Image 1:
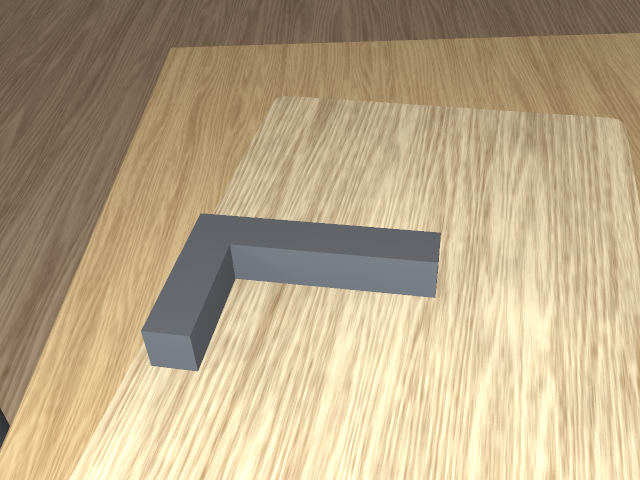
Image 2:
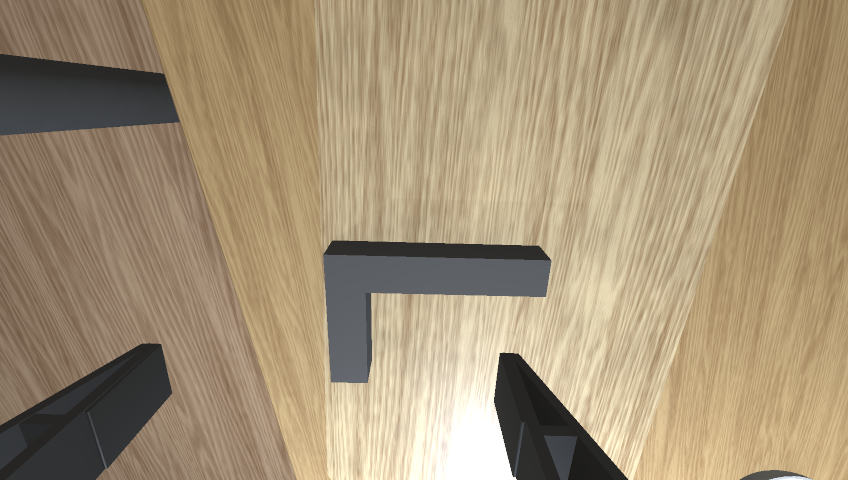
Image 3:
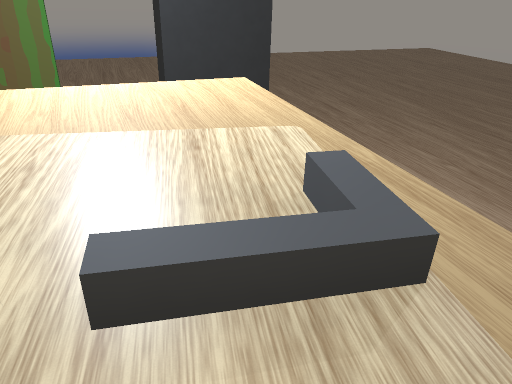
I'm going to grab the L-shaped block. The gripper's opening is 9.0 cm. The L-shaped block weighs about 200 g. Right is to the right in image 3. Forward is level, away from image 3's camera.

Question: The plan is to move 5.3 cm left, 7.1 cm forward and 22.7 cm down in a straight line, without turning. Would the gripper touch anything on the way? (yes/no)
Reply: yes
